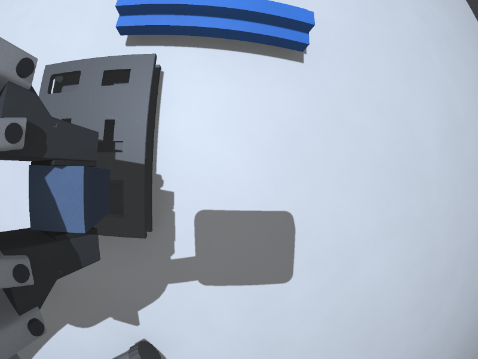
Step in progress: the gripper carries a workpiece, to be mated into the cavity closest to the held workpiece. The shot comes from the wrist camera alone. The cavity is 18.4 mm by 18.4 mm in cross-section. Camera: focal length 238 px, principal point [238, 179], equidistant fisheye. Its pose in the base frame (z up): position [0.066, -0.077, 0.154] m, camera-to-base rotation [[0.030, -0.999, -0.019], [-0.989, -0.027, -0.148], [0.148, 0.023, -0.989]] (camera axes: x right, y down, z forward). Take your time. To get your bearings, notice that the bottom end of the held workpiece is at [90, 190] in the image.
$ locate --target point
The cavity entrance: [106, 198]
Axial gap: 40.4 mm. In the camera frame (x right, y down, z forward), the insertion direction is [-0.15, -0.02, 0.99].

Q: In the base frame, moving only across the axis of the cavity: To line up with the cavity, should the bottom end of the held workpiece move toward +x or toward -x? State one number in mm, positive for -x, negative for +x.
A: 7.6
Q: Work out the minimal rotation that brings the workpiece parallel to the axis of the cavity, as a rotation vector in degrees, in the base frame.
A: [-11, -1, 0]
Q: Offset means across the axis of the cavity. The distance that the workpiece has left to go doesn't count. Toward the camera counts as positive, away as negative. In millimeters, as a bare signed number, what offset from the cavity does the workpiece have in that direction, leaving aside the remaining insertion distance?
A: 11.2
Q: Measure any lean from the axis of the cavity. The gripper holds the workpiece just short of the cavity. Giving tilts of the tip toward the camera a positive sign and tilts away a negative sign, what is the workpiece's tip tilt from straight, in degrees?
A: -11°
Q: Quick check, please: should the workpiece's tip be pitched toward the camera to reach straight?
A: Yes
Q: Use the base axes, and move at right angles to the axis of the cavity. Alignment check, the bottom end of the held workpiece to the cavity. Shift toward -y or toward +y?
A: +y
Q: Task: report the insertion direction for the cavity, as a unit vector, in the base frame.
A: [0.00, 0.00, -1.00]
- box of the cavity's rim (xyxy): [93, 182, 120, 214]
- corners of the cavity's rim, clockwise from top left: [93, 182], [120, 183], [120, 214], [93, 213]
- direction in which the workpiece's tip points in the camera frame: [-0.34, -0.01, 0.94]
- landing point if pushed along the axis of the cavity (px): [121, 185]
